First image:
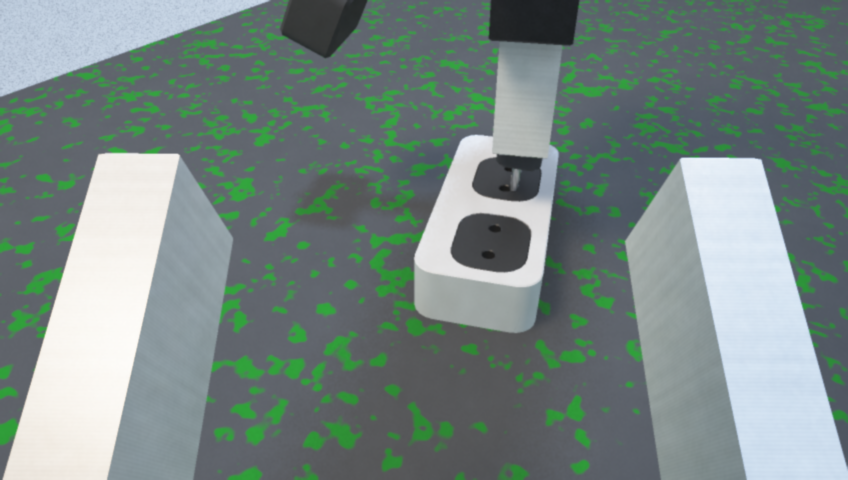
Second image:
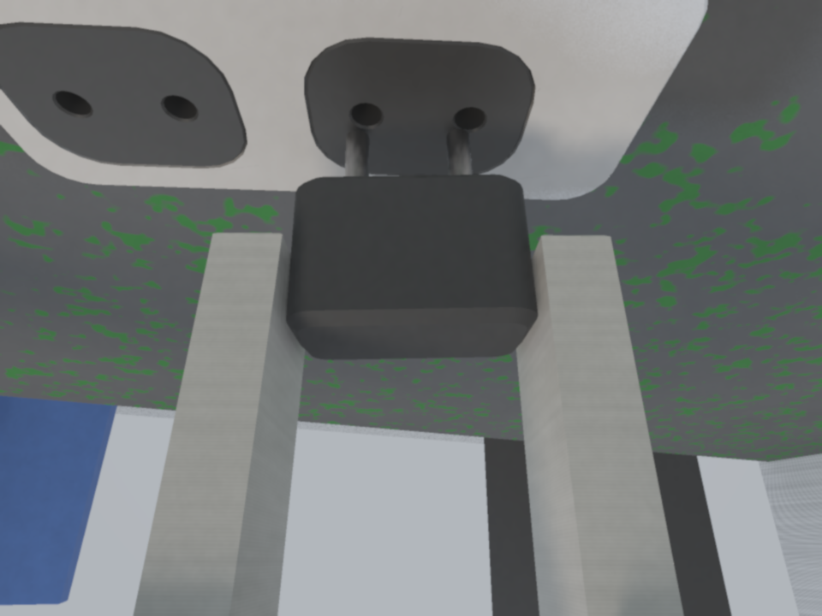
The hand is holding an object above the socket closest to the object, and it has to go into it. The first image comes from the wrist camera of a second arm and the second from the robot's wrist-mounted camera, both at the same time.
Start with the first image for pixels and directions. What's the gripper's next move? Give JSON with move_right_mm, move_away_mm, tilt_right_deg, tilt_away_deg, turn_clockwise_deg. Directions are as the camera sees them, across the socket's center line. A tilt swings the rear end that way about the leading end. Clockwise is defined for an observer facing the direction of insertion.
{"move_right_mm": -3.7, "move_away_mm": 2.0, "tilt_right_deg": -3, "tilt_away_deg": -2, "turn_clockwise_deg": 2}
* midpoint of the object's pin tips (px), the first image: (514, 179)
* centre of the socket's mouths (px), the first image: (507, 178)
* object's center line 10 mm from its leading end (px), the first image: (518, 162)
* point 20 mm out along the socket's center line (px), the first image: (511, 142)
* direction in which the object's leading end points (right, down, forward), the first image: [-0.07, 0.80, 0.59]
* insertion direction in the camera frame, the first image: [-0.01, 0.79, 0.61]
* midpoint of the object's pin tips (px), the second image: (407, 135)
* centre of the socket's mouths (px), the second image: (418, 118)
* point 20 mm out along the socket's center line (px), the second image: (417, 207)
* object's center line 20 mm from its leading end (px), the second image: (409, 226)
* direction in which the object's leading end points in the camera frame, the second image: [-0.02, -0.93, 0.37]
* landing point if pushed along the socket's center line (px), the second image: (407, 133)
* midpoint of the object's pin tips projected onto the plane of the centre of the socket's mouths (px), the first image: (514, 180)
